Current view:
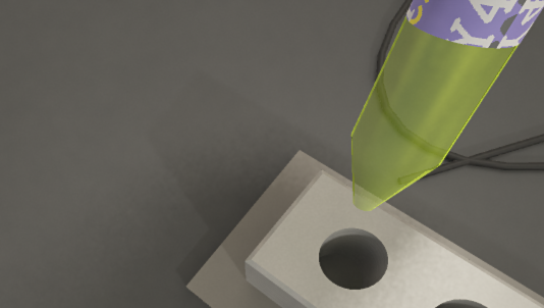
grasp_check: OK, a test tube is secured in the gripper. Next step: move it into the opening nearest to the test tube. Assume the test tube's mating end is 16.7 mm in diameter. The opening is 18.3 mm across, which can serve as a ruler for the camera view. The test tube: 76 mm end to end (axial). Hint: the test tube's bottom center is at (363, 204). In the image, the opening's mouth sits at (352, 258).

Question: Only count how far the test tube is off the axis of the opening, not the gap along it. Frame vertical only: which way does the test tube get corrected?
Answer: Toward the bottom
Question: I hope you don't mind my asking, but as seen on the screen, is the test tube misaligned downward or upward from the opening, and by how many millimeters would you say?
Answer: Upward, 3.5 mm
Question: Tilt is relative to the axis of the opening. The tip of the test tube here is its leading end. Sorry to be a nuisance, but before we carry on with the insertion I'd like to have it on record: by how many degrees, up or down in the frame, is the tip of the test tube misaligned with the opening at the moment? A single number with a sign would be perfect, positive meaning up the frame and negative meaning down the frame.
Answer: -30°
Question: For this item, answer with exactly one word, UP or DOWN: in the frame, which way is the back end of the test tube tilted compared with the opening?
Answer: UP
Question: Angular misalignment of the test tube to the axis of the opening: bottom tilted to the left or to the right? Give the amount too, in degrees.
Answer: 16 degrees left
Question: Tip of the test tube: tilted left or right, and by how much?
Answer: Left by 16°
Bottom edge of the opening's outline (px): (356, 289)
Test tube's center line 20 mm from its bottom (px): (408, 123)
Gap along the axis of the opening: 38.7 mm
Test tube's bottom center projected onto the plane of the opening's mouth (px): (334, 247)
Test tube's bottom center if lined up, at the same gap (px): (388, 218)
